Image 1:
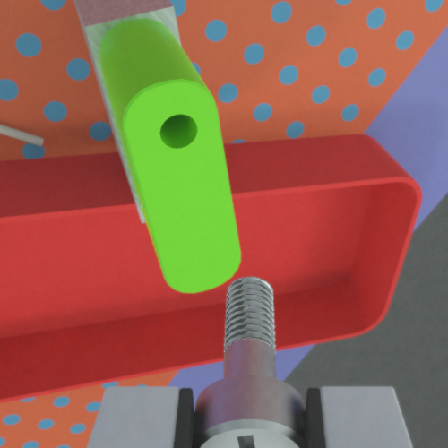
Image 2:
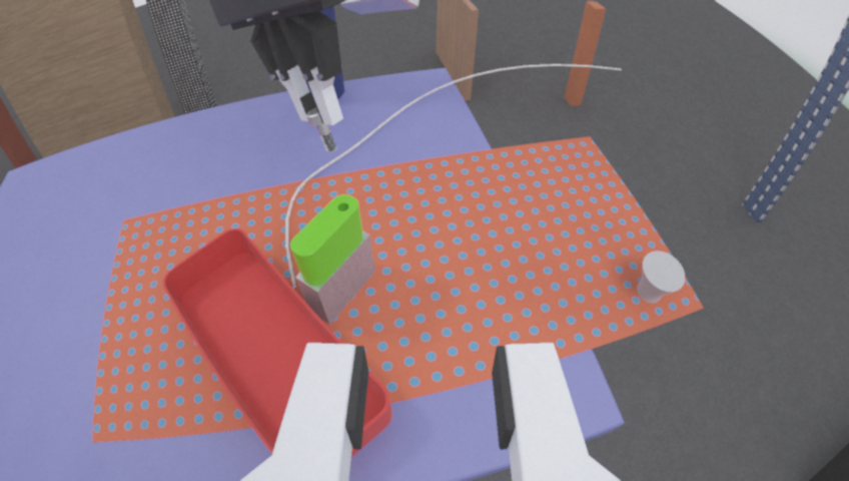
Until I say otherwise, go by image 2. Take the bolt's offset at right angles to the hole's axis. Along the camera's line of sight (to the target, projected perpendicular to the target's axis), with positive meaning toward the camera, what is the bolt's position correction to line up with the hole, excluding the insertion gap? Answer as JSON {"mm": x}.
{"mm": 1.3}

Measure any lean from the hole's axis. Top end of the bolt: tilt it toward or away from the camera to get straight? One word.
toward

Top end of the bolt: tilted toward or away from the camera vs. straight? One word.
away

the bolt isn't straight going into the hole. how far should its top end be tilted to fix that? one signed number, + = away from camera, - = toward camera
-15°

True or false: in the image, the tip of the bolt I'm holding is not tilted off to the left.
True

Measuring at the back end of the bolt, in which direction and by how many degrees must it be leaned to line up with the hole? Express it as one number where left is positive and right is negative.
-11°
